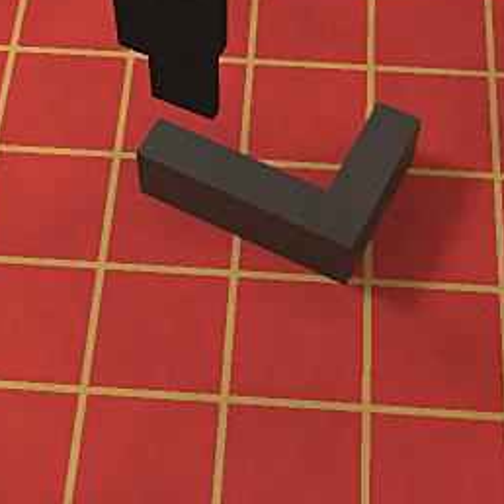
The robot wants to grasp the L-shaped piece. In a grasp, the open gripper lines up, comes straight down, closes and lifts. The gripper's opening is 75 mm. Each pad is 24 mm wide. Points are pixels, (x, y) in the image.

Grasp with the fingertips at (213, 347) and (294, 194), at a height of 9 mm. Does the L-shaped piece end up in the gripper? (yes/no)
yes
